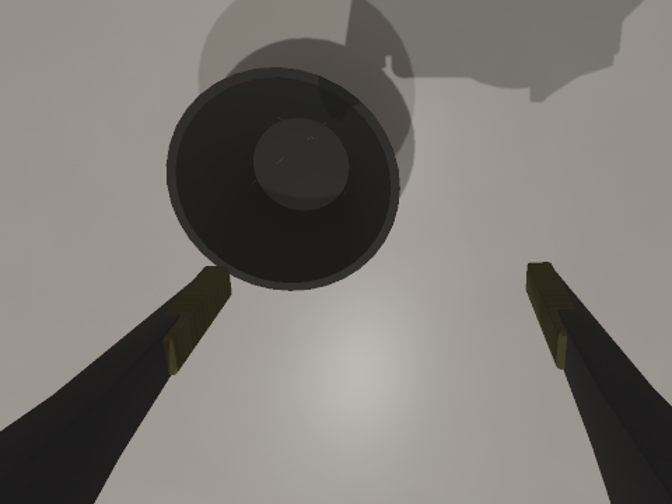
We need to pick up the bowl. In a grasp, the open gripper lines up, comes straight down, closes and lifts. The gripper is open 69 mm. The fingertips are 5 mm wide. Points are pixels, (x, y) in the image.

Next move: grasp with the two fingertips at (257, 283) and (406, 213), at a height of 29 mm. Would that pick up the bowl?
No.
